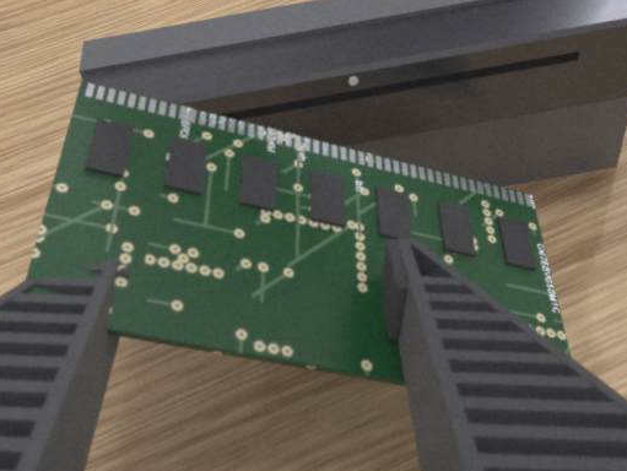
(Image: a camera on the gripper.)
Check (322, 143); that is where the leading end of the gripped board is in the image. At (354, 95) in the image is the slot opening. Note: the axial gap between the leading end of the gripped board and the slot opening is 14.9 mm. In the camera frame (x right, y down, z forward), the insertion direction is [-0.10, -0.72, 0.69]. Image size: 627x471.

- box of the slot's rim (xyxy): [140, 52, 571, 136]
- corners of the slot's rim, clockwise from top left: (140, 128), (571, 52), (569, 61), (143, 136)
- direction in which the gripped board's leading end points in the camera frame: [0.01, -0.78, 0.62]
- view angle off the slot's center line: 38 degrees
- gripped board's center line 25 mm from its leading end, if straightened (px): (340, 229)
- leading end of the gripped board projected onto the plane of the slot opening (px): (313, 100)

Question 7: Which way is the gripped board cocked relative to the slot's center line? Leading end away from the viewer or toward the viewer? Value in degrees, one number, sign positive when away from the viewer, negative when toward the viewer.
-4

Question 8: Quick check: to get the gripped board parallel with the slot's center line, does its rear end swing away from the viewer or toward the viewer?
toward

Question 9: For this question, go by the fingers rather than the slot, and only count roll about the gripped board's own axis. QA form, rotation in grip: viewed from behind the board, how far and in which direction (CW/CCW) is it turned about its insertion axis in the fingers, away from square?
16° CW

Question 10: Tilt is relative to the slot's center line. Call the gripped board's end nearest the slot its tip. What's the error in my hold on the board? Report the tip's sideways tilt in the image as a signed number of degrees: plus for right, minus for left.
8°

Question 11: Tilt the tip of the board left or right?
Left

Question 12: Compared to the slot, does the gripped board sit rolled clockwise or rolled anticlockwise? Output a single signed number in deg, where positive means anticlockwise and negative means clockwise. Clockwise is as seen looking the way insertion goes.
-26

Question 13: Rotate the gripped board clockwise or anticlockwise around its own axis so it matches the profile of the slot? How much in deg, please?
26 degrees anticlockwise
